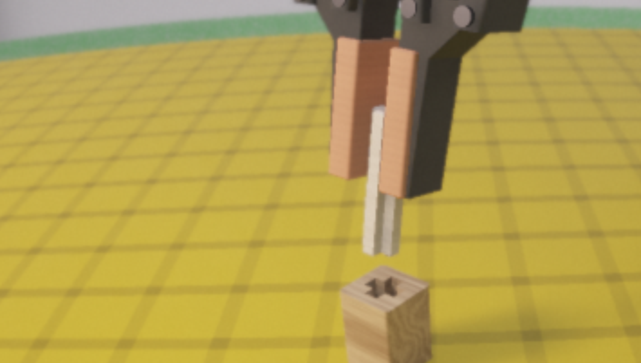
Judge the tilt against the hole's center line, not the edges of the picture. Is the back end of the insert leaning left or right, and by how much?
Right, 8°

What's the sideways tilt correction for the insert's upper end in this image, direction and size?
Left, 8°

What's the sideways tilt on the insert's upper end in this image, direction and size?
Right, 8°

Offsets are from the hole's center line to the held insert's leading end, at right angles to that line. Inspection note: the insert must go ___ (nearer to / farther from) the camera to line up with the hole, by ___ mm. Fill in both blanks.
Farther from, 2.7 mm

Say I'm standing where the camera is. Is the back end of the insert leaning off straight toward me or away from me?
Away

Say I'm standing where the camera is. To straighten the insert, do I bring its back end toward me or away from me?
Toward
